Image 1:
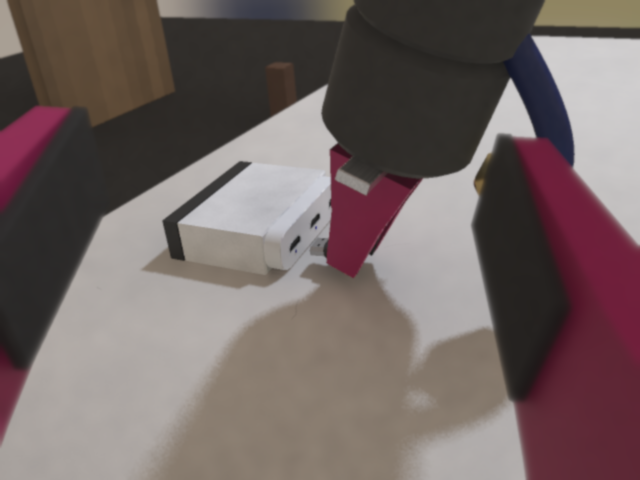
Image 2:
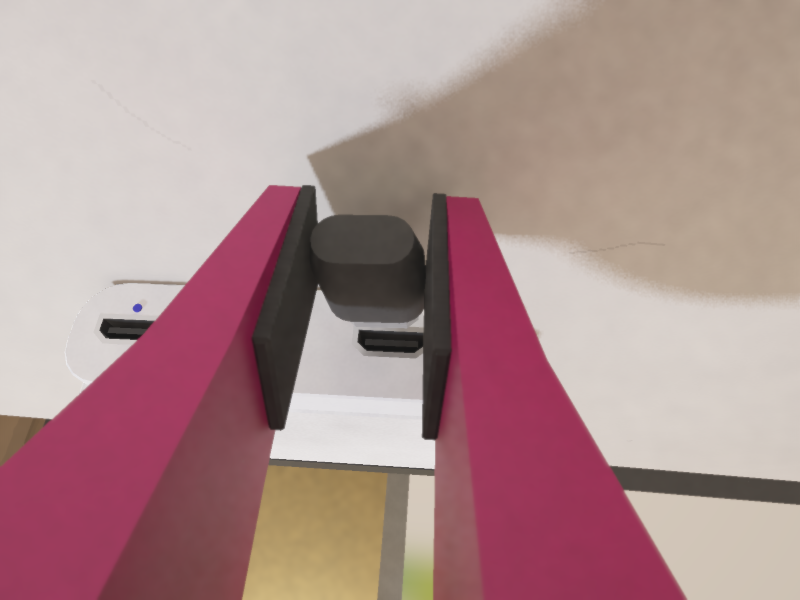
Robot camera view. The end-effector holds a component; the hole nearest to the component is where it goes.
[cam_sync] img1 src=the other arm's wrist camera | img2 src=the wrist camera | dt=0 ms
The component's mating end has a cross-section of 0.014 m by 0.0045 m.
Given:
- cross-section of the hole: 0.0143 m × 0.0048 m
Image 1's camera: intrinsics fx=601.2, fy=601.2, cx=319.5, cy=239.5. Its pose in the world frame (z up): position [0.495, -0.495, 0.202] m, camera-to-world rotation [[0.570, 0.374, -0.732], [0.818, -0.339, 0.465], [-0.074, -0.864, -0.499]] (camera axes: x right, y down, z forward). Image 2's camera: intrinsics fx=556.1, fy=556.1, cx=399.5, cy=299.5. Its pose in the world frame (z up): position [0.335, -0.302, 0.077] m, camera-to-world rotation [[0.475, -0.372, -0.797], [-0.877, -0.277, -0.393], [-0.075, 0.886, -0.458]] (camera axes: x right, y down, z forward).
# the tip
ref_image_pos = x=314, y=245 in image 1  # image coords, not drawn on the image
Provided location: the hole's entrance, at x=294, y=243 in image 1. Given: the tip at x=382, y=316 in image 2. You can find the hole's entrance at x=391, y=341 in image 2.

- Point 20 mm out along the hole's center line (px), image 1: x=327, y=248
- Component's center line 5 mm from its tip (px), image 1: x=322, y=245
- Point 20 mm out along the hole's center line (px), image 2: x=383, y=296
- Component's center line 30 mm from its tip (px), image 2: x=363, y=243
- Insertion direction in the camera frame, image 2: [0.06, 0.46, 0.88]
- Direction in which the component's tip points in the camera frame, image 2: [0.06, 0.37, 0.93]
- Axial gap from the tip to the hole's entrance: 11.8 mm
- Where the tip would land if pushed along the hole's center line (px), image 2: x=387, y=341
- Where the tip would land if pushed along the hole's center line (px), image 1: x=295, y=242

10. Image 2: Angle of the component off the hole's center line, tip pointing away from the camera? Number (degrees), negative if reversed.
6

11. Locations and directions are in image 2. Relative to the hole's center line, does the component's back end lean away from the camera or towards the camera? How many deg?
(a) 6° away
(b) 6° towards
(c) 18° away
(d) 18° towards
b

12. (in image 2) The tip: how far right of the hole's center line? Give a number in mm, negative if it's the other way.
-0.9

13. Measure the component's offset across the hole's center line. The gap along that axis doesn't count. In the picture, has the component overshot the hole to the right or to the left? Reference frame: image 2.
It has overshot to the left.
